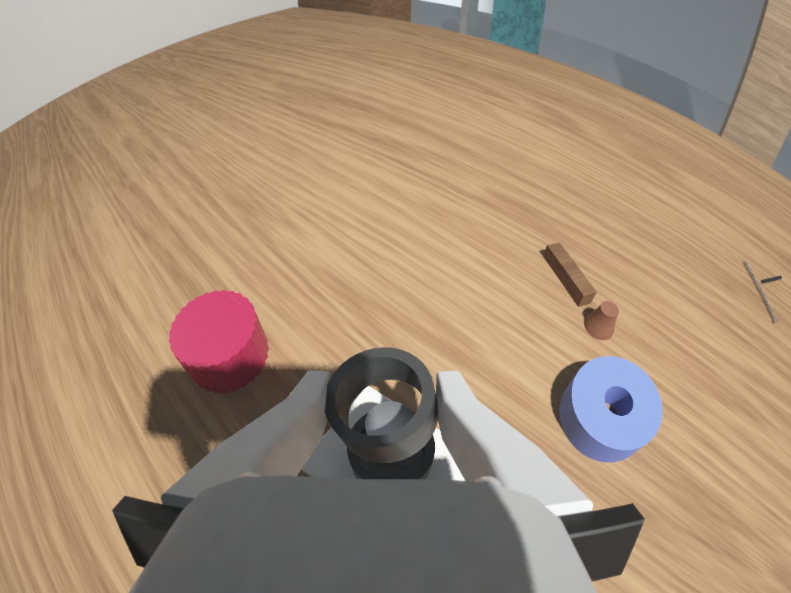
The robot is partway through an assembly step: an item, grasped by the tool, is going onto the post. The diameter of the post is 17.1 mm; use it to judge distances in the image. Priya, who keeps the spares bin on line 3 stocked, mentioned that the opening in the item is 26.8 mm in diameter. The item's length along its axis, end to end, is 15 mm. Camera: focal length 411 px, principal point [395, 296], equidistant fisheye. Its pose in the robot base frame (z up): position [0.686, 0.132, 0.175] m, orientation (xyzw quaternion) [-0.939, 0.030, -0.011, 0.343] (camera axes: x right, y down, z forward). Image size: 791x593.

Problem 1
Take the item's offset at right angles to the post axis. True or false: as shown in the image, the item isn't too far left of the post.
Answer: False
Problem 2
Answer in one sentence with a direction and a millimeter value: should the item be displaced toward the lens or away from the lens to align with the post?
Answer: It should be displaced 2.1 mm toward the lens.
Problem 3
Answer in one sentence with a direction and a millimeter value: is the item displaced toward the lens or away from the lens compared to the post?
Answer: It is displaced 2.1 mm away from the lens.
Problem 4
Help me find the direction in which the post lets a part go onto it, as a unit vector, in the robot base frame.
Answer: [0.00, 0.00, -1.00]
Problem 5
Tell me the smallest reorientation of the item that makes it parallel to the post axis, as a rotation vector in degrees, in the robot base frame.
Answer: [1, 10, 0]
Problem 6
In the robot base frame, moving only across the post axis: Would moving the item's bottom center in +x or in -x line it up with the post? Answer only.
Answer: +x
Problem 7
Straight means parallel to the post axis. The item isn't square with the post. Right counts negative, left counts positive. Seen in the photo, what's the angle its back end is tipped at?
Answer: 10°
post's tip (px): [390, 423]
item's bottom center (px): [387, 414]
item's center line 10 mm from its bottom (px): [381, 401]
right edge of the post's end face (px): [415, 422]
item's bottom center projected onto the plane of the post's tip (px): [387, 418]
